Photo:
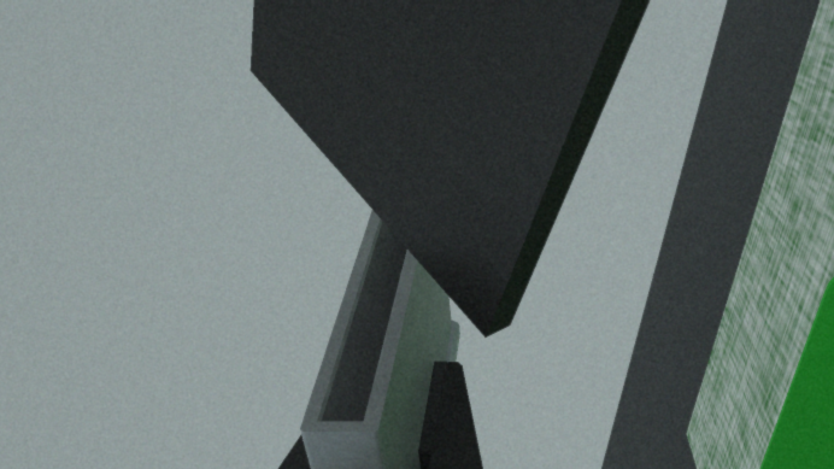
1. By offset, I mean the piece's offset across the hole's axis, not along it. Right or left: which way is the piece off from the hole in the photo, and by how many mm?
Right, 0.9 mm
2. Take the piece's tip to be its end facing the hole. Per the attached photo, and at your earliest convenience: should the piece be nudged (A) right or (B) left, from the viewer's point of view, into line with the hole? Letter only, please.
B
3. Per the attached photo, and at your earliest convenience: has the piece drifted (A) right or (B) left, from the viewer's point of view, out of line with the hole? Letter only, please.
A
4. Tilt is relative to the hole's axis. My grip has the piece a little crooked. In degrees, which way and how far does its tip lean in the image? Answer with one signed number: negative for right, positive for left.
15°
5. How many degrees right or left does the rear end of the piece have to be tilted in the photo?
15° left.
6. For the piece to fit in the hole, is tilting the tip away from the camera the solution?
No
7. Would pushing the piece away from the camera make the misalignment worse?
Yes
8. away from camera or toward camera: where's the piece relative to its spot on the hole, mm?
away from camera, 7.1 mm
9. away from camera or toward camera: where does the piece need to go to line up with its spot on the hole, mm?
toward camera, 7.1 mm
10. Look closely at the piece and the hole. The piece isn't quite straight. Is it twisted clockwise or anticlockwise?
anticlockwise
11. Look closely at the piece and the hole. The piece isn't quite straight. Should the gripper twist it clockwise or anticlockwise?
clockwise
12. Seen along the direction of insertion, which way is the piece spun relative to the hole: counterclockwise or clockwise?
It's spun counterclockwise.
